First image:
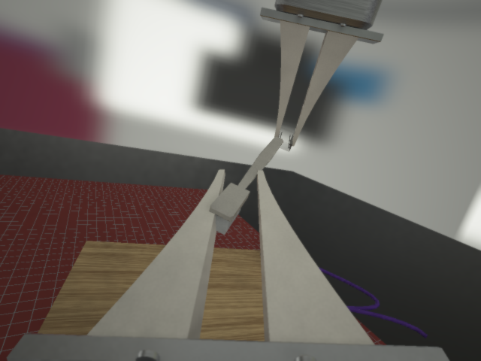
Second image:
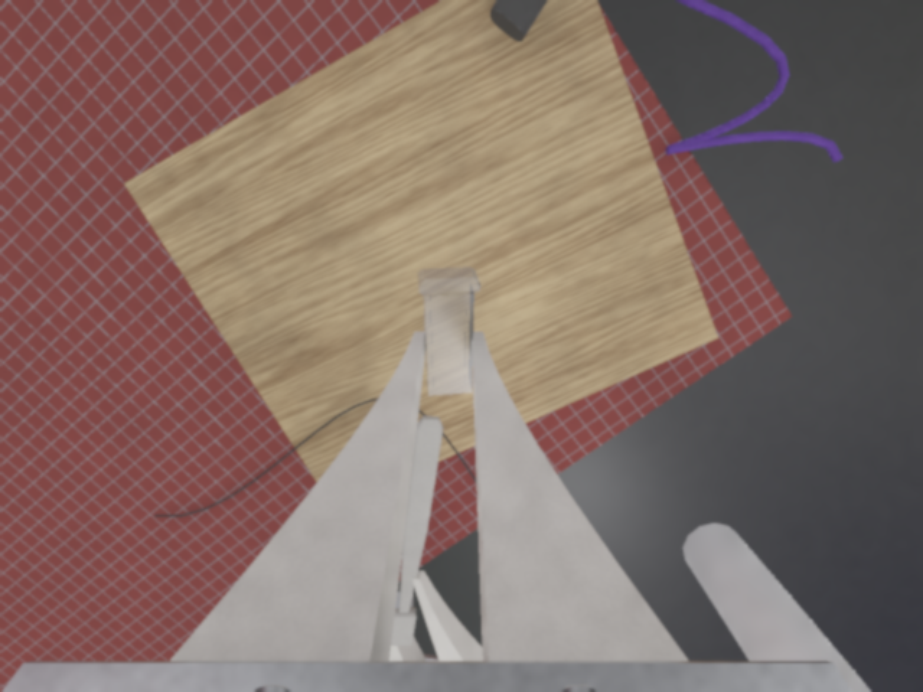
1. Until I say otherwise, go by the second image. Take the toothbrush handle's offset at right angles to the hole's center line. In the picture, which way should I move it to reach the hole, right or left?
right

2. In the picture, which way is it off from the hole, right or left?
left

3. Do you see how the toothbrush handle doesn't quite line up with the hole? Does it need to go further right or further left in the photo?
It needs to go further right.

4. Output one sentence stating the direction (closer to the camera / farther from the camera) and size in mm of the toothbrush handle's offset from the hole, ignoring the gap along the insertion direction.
The toothbrush handle is 7.3 mm closer to the camera.

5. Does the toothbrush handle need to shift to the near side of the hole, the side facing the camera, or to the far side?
far

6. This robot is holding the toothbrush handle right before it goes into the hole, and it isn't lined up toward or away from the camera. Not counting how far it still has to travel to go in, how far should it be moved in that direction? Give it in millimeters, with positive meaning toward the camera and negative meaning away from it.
-7.3 mm

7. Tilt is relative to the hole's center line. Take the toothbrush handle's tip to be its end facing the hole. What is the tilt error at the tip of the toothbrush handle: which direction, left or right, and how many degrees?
Right, 7.8°

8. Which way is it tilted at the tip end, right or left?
right

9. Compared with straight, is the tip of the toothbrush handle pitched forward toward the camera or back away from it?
The tip is pitched back away from the camera.
